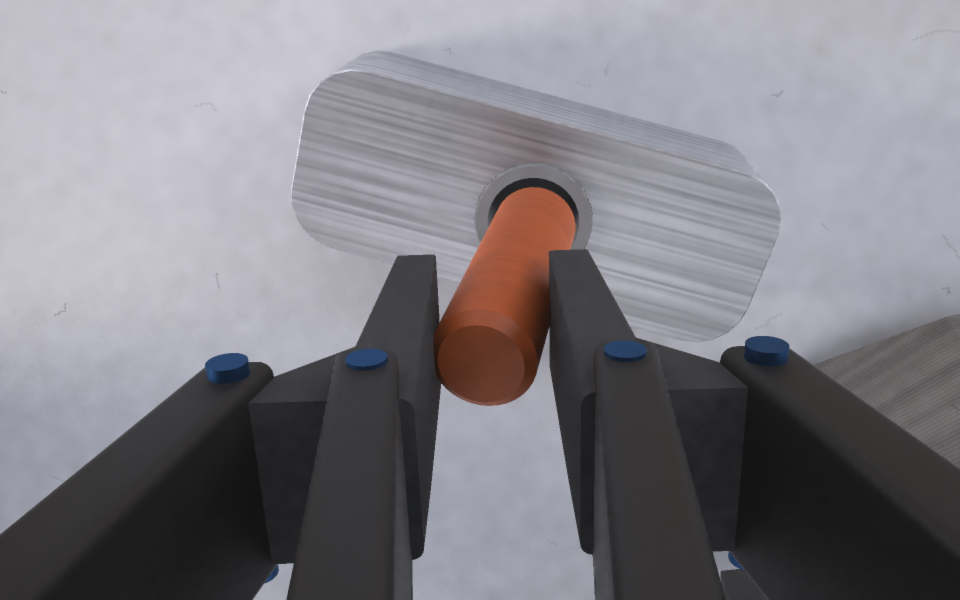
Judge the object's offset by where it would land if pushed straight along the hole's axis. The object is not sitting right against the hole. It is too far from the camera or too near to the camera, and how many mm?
Too near to the camera, by 6.1 mm.
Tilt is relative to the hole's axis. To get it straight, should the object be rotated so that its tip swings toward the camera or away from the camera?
Away from the camera
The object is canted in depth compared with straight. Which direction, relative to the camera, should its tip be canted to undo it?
Away from the camera
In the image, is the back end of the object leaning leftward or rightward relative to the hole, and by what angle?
Leftward, 6.6°
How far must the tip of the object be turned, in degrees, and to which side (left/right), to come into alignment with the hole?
6.6 degrees, left
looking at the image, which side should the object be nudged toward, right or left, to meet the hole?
left
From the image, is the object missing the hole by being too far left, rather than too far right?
No
